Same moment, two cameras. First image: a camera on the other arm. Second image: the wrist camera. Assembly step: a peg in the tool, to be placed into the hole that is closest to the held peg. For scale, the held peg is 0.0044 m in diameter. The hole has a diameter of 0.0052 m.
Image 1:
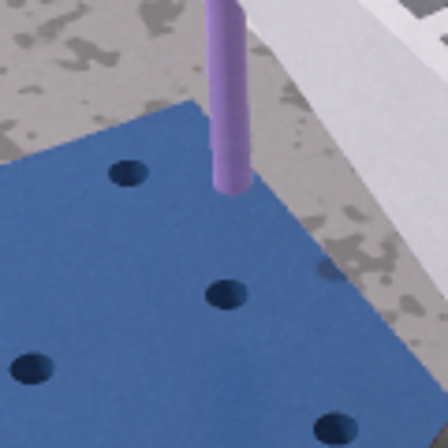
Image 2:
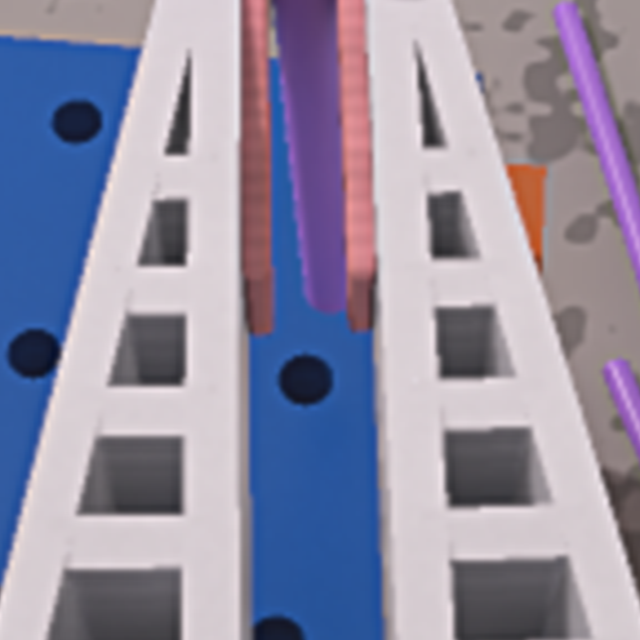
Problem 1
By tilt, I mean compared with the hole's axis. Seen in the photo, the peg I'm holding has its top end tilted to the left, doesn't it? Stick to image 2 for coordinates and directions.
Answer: Yes

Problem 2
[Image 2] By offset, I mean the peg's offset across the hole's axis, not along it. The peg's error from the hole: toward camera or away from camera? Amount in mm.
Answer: Away from camera, 1.8 mm.

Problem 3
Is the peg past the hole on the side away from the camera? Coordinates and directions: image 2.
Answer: Yes

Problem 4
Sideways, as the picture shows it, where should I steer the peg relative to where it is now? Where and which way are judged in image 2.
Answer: Further left
